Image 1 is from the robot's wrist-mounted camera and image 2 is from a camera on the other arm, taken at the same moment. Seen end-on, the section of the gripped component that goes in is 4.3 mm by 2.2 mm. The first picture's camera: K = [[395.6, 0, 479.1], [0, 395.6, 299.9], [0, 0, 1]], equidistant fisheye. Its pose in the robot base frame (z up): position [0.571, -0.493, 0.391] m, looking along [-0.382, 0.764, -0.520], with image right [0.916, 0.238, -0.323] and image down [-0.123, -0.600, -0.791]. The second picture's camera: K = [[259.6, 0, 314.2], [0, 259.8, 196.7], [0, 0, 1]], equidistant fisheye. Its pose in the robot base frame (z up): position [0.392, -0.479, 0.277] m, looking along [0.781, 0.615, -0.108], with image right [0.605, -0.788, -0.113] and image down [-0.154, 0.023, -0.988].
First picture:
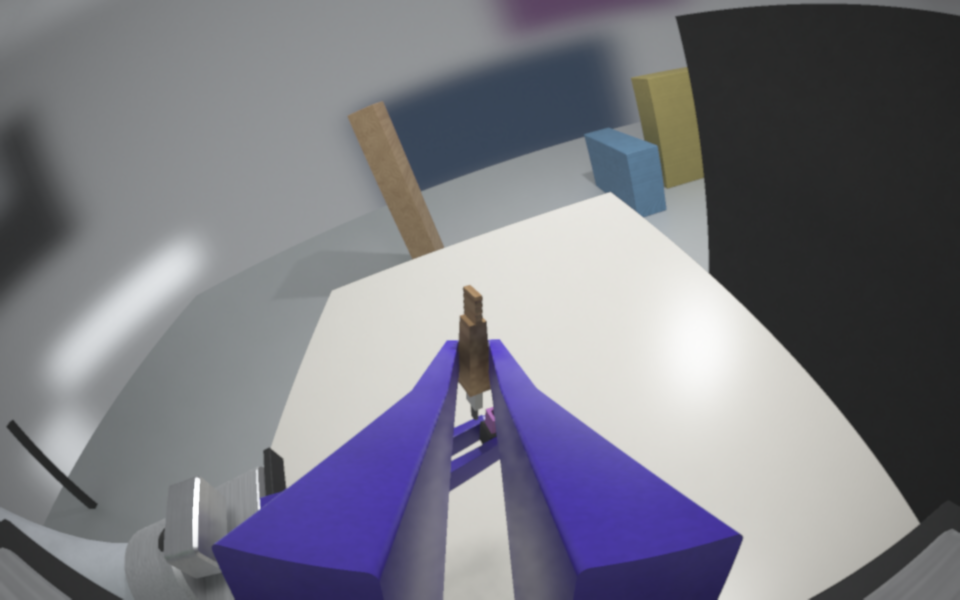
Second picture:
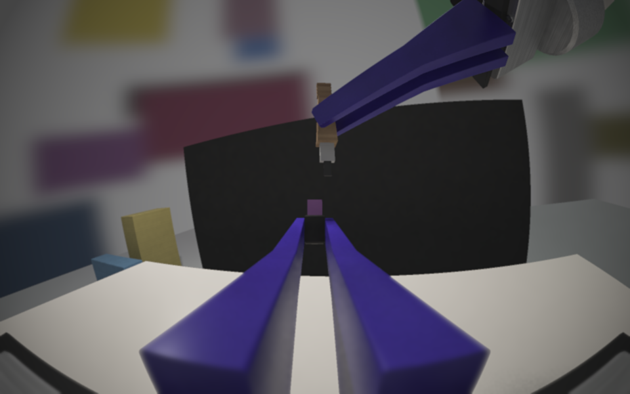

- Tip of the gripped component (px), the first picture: (474, 416)
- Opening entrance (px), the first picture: (495, 413)
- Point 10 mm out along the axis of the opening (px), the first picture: (496, 397)
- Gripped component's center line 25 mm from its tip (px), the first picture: (473, 370)
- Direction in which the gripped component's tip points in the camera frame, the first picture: [0.00, 0.86, 0.51]
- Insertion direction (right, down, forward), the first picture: [-0.04, 0.85, 0.52]
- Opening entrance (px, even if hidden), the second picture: (314, 200)
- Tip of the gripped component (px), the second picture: (328, 175)
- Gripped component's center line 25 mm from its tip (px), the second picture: (326, 132)
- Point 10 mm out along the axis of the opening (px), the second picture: (314, 183)
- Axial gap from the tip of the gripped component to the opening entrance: 10.2 mm
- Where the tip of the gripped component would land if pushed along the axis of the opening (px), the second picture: (328, 194)
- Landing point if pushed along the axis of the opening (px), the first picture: (473, 432)
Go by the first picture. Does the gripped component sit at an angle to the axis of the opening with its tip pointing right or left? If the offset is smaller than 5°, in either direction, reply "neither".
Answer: neither
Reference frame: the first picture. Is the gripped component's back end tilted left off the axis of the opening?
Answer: Yes
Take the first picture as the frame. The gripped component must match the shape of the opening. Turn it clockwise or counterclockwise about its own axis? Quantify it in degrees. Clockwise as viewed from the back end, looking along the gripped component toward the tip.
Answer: Can't tell exactly from this view: probably between 25° clockwise and 9° counterclockwise. I'd look again from closer, or from another side.
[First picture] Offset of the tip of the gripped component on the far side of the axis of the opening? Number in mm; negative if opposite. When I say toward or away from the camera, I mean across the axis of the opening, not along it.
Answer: -12.4
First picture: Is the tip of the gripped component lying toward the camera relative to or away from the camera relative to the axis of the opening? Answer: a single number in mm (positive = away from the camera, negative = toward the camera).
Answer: -12.4
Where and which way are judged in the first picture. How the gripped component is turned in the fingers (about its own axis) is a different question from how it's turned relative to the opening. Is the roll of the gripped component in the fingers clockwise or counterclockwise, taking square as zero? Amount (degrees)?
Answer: Unclear from this view: probably between 23° counterclockwise and 57° counterclockwise. I'd look again from closer, or from another side.
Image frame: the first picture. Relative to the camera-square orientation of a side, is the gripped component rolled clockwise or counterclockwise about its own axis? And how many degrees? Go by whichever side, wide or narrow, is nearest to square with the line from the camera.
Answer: Unclear from this view: somewhere between 13° counterclockwise and 47° counterclockwise. A closer look or another angle would help.
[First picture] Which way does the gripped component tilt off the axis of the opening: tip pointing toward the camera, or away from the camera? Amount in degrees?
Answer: 0°
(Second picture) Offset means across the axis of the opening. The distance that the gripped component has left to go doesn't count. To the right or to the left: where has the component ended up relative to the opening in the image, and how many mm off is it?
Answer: To the right, 7.3 mm
